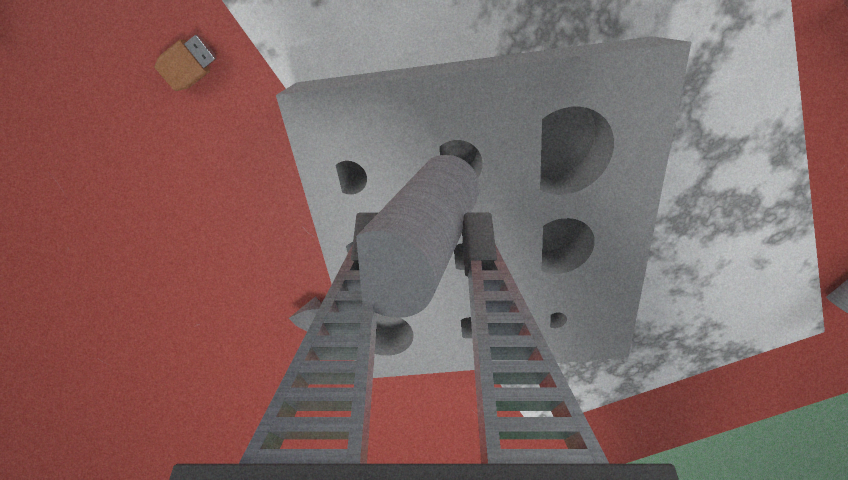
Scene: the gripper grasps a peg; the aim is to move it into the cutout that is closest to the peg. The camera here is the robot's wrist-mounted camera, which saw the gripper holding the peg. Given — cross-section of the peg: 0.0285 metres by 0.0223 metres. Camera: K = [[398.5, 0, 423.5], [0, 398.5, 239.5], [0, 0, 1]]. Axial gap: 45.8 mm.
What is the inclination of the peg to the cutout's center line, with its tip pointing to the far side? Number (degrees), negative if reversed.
+6
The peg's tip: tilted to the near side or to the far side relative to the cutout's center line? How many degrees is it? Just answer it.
6° to the far side
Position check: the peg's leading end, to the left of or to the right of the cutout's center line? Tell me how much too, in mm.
5.9 mm left
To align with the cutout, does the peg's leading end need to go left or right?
right
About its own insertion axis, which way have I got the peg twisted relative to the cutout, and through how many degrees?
Clockwise, through 6 degrees.
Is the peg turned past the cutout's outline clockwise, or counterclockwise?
clockwise
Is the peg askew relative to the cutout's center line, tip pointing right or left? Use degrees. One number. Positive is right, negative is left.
+15
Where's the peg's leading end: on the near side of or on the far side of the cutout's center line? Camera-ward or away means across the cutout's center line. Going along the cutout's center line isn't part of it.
near side
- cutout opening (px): [456, 165]
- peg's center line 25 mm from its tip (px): [432, 208]
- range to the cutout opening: 22.2 cm
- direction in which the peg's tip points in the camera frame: [0.28, -0.45, 0.85]
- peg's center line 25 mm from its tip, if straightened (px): [450, 212]
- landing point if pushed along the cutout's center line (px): [443, 153]
